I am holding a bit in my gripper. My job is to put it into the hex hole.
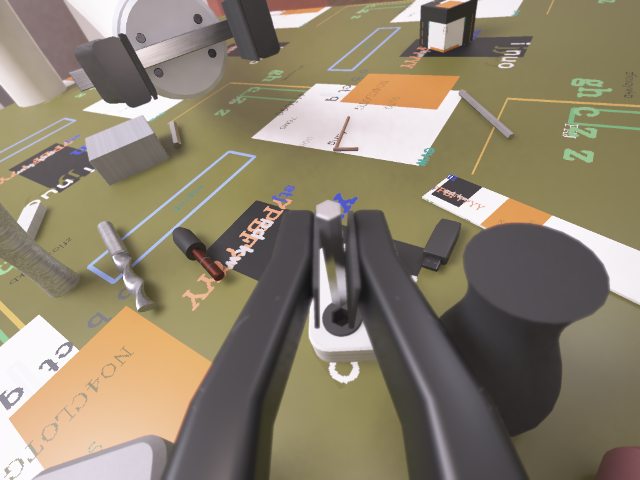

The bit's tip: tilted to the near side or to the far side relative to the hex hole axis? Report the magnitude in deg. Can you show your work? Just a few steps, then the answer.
If it were straight, the bit would be seen about 34° from end-on
It's seen about 28° from end-on
Its rear end leans 34 - 28 = 6° to the near side, so its tip points to the far side
Final answer: 6° to the far side

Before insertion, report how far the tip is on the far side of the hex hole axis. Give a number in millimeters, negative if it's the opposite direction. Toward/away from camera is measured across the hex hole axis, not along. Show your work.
Tip at [340, 298], hex hole at [341, 316]
Gap along the axis ≈ 8.6 mm
Pushed straight in, it lands at [343, 309]
Its miss has a component of 6.2 px to the far side
Scale that way ≈ 2.03 px/mm
Offset = 6.2 / 2.03 = 3.1 mm
Final answer: 3.1

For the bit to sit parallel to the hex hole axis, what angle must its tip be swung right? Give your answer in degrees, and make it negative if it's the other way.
3

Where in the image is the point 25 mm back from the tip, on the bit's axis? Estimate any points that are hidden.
[335, 265]

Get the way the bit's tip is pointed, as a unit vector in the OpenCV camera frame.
[0.11, 0.61, 0.78]

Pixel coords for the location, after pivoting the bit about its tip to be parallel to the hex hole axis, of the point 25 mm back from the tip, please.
[330, 260]
